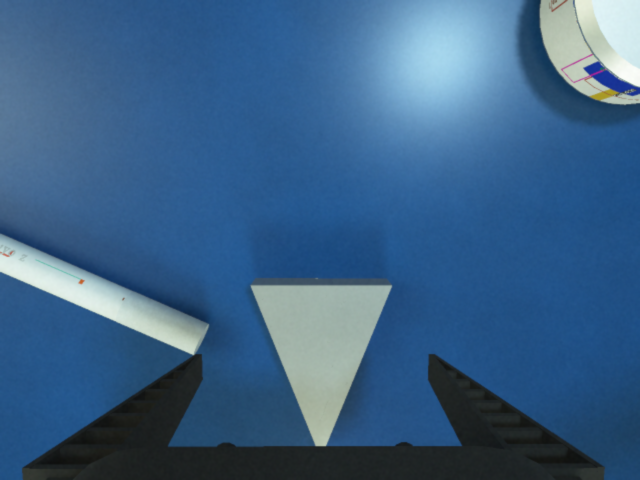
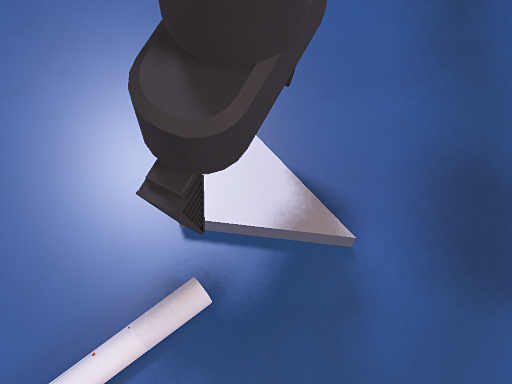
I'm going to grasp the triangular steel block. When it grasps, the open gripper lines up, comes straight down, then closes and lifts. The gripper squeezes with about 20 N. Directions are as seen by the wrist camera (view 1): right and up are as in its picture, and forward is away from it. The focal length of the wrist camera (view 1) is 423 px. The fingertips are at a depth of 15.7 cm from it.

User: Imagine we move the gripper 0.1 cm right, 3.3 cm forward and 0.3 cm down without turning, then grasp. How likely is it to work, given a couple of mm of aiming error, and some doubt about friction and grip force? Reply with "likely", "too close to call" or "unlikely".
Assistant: unlikely

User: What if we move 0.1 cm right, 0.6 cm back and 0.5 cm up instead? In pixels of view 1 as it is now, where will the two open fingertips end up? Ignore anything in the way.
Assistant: (200, 357) and (434, 358)

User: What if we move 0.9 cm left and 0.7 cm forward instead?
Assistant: (184, 361) and (399, 361)

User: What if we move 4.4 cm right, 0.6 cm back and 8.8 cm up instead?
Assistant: (321, 125) and (555, 126)

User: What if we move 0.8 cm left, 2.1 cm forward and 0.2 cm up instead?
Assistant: (198, 348) and (397, 348)

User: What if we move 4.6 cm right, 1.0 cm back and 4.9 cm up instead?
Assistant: (328, 233) and (567, 234)

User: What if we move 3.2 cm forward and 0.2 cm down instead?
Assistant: (222, 349) and (409, 349)

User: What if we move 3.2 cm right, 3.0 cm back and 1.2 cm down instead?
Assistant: (281, 436) and (559, 435)
